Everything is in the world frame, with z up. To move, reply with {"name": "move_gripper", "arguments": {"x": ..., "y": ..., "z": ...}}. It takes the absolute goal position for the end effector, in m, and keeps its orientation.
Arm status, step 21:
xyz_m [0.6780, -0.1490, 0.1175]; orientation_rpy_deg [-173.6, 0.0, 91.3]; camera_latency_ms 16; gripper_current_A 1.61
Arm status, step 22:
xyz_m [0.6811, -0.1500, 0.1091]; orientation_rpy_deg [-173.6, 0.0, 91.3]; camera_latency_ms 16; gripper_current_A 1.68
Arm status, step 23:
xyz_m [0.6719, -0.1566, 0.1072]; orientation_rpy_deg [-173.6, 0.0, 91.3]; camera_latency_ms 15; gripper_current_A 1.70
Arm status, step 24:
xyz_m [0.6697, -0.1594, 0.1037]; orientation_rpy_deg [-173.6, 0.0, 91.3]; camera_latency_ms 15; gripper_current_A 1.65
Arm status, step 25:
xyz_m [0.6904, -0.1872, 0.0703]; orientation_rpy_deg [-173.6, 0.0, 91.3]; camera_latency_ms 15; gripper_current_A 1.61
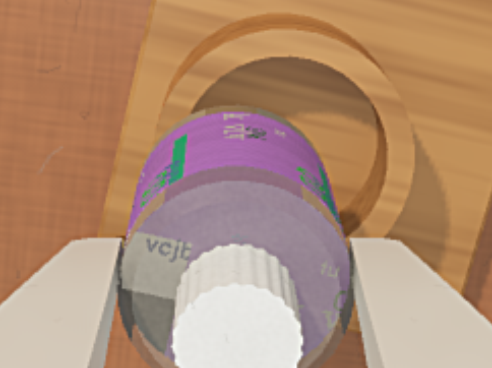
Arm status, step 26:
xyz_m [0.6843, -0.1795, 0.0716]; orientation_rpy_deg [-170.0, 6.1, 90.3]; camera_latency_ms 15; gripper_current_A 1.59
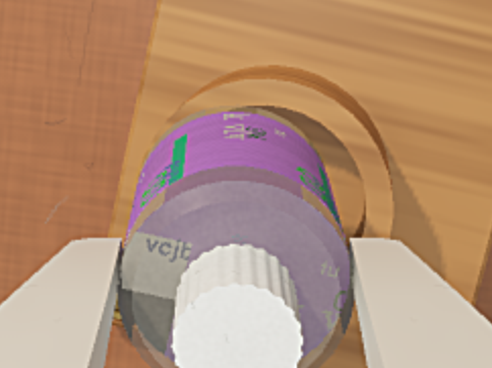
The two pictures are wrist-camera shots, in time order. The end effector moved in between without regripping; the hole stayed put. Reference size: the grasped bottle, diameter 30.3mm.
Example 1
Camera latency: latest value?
15 ms
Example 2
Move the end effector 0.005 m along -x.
{"name": "move_gripper", "arguments": {"x": 0.6793, "y": -0.1795, "z": 0.0716}}
